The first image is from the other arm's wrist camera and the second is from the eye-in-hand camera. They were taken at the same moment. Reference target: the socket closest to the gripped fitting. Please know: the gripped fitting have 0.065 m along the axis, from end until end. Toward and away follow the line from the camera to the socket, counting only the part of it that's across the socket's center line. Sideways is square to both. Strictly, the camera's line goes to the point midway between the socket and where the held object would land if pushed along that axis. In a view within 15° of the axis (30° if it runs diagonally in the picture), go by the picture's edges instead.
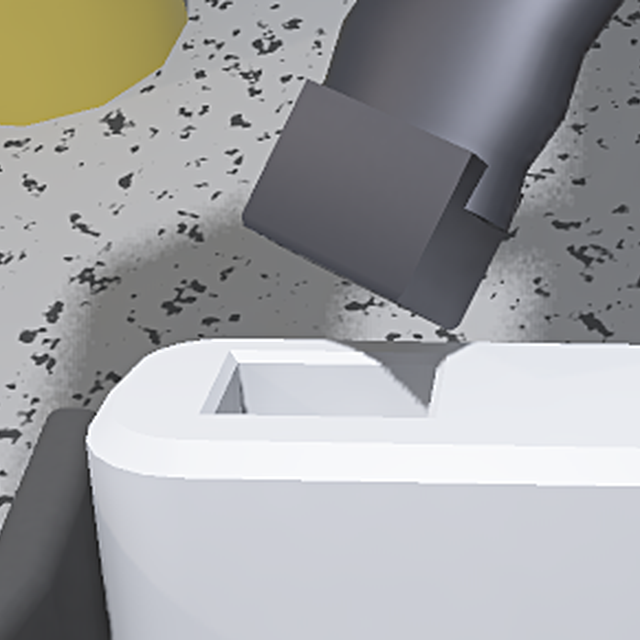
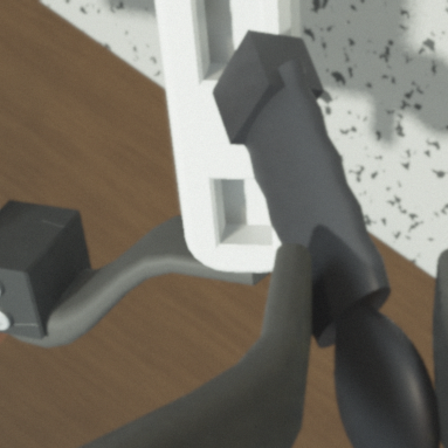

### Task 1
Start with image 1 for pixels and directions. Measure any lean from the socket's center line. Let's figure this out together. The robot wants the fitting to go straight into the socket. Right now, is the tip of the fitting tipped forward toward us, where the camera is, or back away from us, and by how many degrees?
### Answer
Forward toward us, 20 degrees.
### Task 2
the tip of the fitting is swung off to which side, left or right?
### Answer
left
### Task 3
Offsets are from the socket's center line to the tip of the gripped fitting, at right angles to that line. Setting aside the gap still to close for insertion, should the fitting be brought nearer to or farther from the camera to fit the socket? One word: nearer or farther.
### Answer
nearer
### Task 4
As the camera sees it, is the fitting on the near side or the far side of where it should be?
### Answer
the far side
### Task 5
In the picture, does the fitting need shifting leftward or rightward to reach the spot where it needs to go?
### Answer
It needs shifting leftward.
